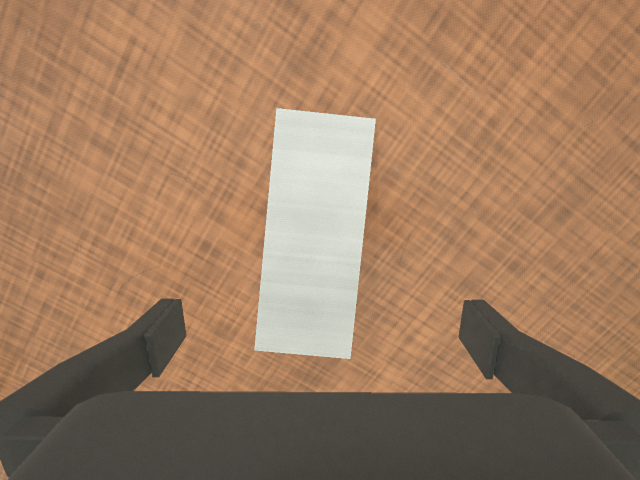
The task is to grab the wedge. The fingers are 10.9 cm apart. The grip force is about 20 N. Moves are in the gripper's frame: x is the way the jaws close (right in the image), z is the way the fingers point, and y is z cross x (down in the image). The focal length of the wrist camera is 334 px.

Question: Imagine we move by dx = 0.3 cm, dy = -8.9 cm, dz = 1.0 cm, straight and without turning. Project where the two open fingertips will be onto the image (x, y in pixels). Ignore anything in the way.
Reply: (170, 72) and (491, 72)

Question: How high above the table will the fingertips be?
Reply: 4.8 cm

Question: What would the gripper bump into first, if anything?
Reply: Nothing

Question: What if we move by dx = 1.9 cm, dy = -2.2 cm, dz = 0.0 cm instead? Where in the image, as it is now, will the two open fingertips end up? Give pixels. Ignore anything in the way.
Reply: (227, 266) and (519, 267)

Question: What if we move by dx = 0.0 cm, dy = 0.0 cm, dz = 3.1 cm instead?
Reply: (209, 283) and (435, 284)

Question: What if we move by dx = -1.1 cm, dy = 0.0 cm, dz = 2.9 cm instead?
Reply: (184, 285) and (413, 286)

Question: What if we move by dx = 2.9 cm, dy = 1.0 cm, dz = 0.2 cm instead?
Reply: (260, 336) and (527, 337)
